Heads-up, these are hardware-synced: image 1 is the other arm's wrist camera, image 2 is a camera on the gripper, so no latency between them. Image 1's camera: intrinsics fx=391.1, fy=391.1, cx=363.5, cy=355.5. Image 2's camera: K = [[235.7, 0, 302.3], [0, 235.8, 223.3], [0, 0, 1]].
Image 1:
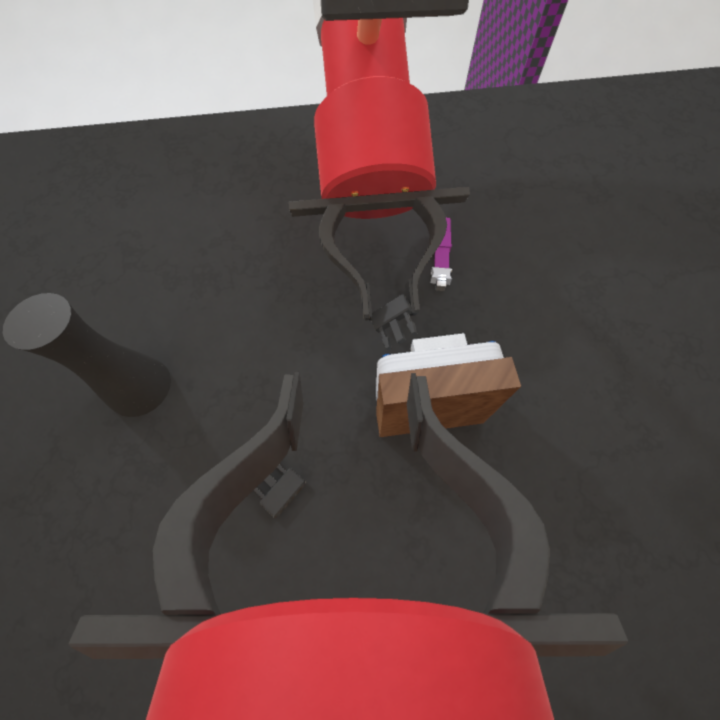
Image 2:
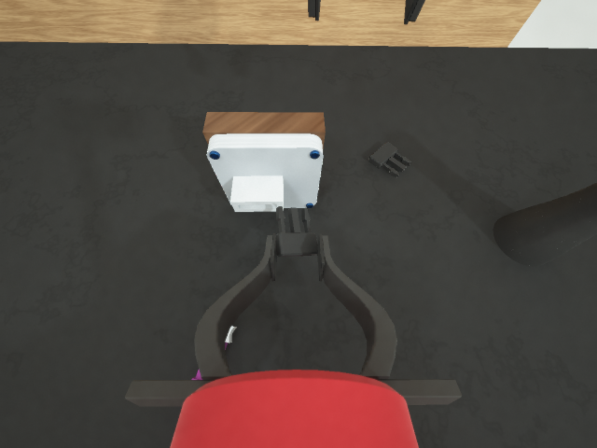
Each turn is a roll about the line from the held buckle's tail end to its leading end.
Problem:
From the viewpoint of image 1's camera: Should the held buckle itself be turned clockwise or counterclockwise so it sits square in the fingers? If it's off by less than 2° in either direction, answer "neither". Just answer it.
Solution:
clockwise
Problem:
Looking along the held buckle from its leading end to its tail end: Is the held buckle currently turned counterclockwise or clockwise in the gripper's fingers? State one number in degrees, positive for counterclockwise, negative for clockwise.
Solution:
32
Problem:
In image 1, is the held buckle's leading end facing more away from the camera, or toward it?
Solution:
toward
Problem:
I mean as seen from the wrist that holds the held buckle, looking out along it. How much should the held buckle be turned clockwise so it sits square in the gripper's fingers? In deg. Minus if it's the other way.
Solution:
-32
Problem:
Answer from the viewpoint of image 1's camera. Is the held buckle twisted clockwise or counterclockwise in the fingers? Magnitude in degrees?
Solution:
counterclockwise, 32°
